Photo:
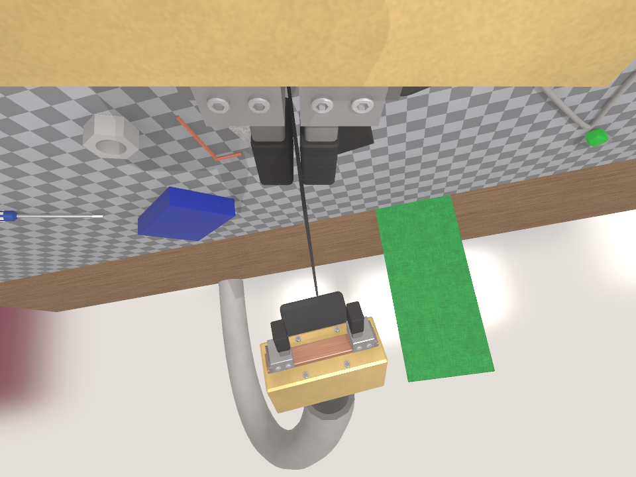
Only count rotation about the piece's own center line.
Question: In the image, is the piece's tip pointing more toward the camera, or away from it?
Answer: away
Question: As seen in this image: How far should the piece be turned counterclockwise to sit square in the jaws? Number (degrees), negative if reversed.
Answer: -7
